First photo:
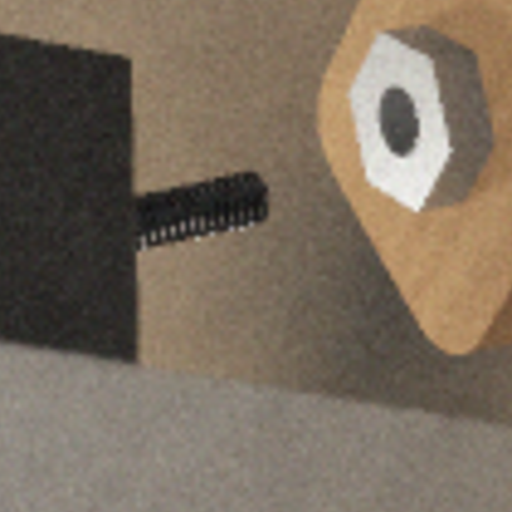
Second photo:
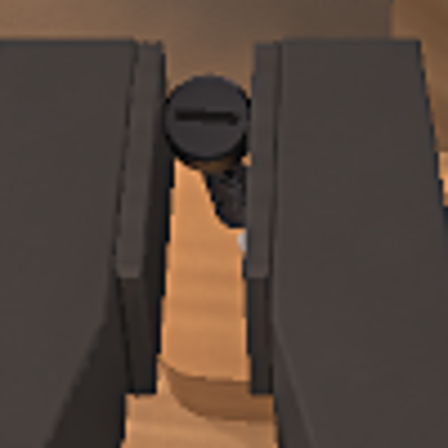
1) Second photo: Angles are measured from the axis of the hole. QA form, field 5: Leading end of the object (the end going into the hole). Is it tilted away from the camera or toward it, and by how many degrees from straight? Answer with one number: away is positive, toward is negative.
2°
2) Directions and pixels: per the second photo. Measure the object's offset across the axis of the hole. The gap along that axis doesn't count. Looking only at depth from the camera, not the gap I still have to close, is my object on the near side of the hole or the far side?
It's on the far side.
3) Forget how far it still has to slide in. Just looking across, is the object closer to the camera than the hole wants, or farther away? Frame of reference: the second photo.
farther away
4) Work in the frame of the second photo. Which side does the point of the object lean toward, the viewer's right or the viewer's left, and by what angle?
The viewer's right, 2°
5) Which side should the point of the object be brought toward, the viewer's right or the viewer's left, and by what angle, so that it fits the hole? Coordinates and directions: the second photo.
The viewer's left, 2°
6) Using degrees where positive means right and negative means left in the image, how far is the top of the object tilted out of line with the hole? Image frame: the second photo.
-2°
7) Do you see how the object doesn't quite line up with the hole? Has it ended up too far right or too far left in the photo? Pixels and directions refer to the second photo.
It's ended up too far left.
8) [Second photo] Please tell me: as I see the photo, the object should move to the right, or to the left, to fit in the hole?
To the right
